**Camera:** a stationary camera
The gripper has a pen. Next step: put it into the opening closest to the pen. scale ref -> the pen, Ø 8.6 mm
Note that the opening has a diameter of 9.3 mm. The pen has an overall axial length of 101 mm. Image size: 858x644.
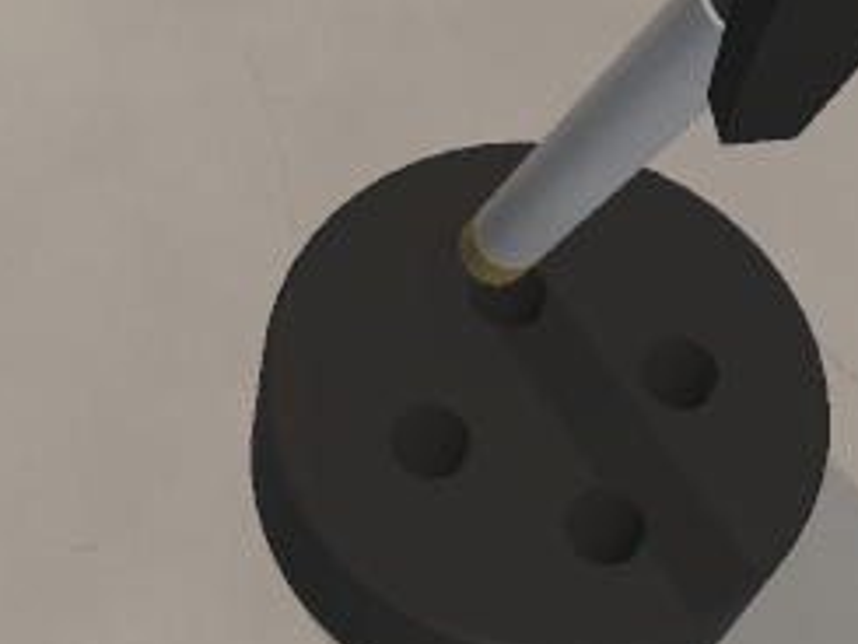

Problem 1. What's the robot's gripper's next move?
Swing the pen's upper end 8° left and 15° away from the camera, pivoting on its bottom. Move the pen 3.1 mm right and 2.6 mm toward the camera. Then slide it straight in.
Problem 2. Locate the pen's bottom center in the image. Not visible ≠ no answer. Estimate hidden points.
(494, 249)
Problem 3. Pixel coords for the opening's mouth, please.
(508, 292)
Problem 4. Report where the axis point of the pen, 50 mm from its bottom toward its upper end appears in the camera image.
(612, 132)
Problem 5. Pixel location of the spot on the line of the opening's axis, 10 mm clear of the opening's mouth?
(523, 250)
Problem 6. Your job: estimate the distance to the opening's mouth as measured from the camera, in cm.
25.1 cm
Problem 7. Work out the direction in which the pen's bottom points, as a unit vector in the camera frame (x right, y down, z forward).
[-0.10, 0.15, 0.98]
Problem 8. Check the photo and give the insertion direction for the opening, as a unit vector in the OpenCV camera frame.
[-0.06, 0.42, 0.90]
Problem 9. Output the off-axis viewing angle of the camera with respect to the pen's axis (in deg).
18°
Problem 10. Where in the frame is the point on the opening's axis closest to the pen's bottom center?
(513, 277)
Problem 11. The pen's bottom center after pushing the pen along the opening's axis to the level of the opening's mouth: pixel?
(489, 265)
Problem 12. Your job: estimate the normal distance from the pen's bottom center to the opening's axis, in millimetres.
4.1 mm
